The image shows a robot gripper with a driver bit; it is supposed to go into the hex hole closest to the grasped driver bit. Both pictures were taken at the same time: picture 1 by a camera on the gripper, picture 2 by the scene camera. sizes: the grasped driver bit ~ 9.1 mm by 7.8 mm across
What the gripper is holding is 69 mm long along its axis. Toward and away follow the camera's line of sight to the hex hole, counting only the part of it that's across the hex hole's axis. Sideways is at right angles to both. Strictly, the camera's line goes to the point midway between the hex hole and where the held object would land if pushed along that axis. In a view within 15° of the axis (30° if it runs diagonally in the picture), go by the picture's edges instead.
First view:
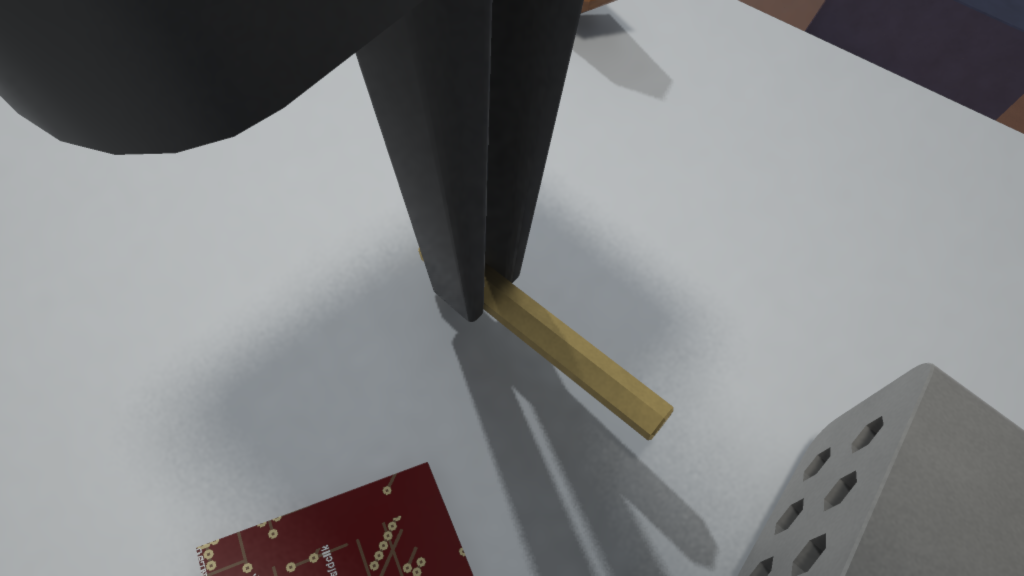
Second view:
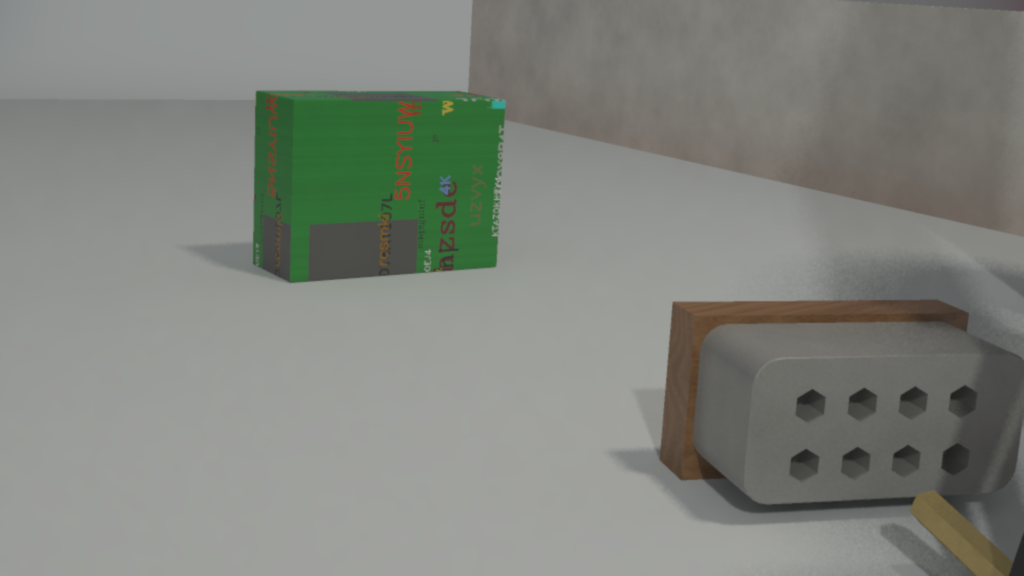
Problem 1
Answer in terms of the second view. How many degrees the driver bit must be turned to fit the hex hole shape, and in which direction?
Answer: 16° counterclockwise
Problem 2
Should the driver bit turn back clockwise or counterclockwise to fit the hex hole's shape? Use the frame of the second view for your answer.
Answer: counterclockwise
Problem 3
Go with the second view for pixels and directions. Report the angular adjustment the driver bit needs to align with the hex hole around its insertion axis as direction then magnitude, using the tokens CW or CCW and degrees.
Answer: CCW 16
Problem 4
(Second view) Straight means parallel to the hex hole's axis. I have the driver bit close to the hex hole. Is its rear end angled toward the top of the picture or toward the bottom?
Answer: Bottom
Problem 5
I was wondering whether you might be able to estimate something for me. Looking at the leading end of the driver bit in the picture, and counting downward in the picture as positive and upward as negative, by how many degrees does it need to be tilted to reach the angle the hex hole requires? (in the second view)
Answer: +6°
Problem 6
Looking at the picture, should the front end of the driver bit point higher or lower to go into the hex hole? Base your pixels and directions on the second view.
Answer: lower
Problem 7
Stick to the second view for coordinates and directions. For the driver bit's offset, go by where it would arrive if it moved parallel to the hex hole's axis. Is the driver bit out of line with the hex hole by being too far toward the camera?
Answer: No
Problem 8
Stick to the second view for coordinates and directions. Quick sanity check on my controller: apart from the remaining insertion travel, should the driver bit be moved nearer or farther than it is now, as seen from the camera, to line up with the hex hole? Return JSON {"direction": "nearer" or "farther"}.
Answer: {"direction": "nearer"}
